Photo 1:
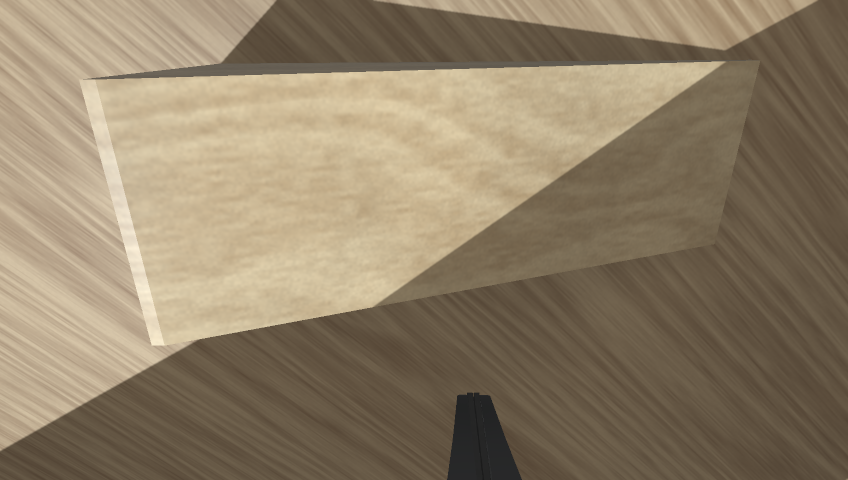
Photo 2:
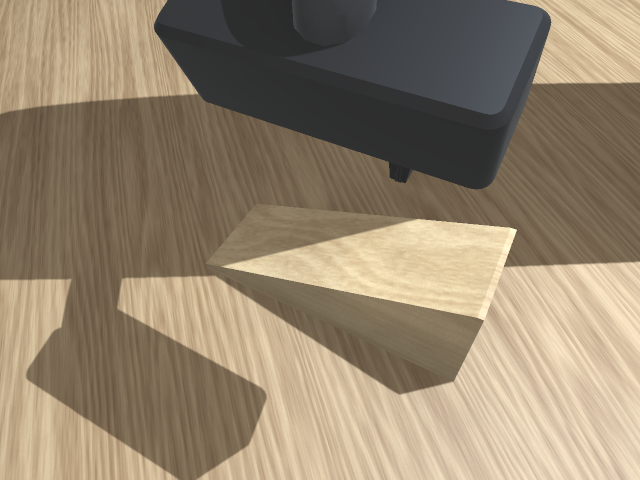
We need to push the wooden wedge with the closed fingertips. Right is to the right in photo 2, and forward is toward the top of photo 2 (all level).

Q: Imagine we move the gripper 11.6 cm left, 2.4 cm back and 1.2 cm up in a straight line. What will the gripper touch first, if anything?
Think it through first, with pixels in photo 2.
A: Path of the gripper's tip: (401, 175) to (131, 195)
Height above the table: 1.0 cm to 2.1 cm
Nothing is in the way.
Answer: Nothing
